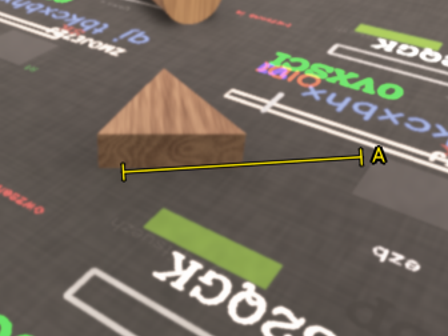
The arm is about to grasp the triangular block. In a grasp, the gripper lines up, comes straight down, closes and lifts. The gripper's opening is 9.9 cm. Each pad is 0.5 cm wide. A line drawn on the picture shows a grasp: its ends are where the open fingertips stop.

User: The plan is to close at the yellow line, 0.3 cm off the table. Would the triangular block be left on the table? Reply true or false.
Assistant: true
